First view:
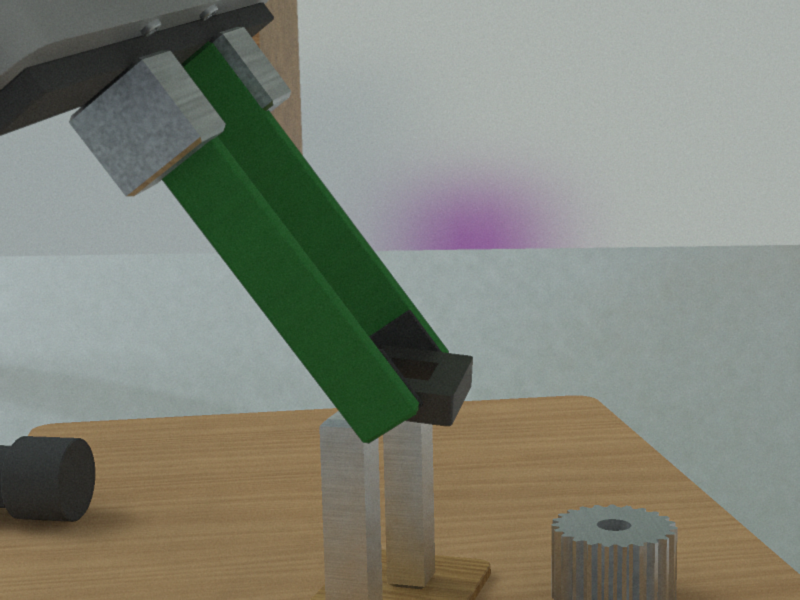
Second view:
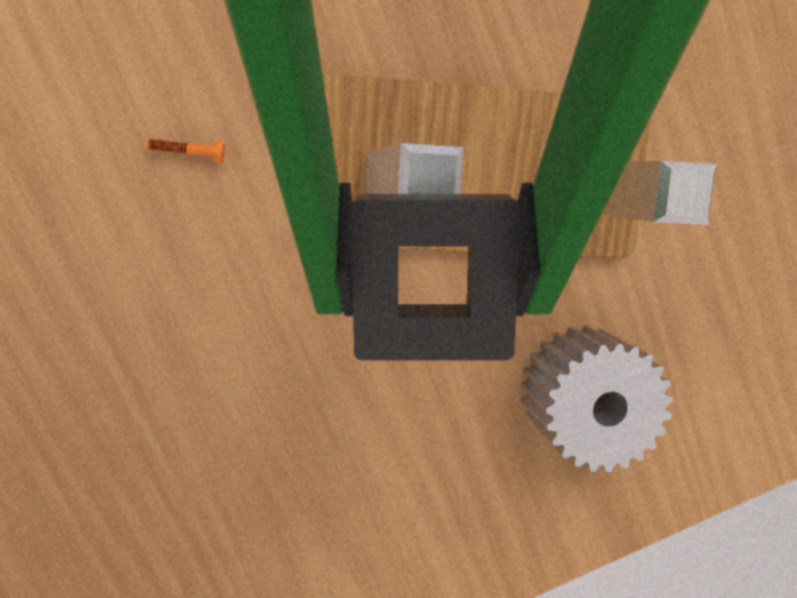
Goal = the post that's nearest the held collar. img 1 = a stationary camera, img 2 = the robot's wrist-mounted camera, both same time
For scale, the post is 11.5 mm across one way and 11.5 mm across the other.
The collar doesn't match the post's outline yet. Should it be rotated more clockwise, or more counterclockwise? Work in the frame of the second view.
It should be rotated more clockwise.
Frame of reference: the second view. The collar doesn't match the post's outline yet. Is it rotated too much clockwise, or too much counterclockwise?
It's rotated too much counterclockwise.
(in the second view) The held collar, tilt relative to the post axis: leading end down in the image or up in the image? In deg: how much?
Up, 5 degrees
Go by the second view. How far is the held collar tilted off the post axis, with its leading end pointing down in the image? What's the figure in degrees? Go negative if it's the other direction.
-5
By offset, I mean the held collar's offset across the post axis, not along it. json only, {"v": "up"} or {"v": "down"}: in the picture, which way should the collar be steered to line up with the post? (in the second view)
{"v": "up"}
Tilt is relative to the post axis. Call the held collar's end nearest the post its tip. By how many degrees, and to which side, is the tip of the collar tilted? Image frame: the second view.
8° to the right
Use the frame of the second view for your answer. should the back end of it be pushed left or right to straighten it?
right
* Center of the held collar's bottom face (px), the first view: (409, 398)
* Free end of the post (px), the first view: (348, 415)
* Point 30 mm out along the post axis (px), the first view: (345, 298)
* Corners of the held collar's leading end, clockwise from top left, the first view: (370, 372), (472, 385), (451, 427), (341, 413)
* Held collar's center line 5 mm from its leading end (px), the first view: (409, 380)
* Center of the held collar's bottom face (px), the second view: (432, 271)
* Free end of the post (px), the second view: (432, 178)
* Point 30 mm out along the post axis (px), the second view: (474, 180)
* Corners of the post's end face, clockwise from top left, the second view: (410, 152), (457, 155), (453, 203), (407, 200)
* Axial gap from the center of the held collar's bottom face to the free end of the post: 5 mm
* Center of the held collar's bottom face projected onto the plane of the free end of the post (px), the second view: (427, 267)
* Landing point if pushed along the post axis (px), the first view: (409, 419)
